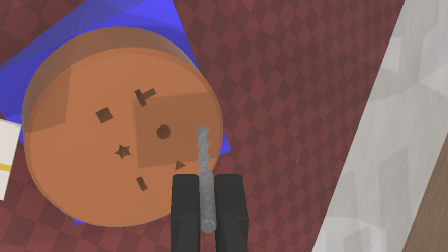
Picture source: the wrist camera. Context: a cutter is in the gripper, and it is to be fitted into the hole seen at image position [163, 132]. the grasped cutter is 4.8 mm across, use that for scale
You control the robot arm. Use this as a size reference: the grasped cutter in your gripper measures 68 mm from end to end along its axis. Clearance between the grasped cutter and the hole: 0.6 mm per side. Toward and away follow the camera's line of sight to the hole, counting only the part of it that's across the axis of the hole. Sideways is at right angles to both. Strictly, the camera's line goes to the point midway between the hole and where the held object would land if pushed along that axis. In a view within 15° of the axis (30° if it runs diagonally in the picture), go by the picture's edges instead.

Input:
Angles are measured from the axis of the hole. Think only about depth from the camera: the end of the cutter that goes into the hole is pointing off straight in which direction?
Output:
Away from the camera
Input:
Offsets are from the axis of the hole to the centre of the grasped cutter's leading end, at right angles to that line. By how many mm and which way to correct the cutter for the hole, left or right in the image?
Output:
13.9 mm left
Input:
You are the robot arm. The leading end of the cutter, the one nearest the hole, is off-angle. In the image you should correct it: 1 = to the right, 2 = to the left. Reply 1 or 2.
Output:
2
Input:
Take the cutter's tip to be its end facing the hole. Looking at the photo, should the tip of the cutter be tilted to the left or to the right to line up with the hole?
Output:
To the left.
